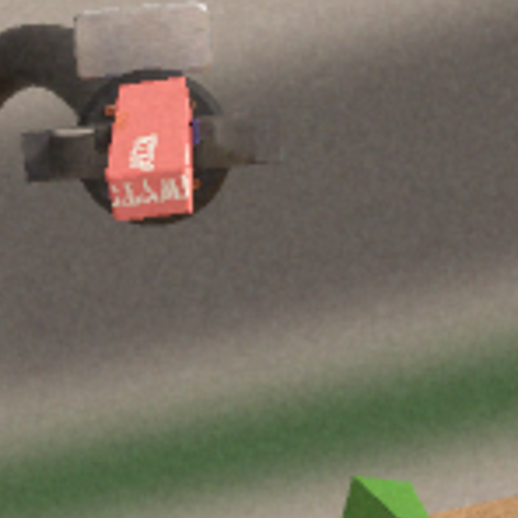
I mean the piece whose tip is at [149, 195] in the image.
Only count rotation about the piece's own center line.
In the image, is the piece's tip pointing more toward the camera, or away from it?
toward
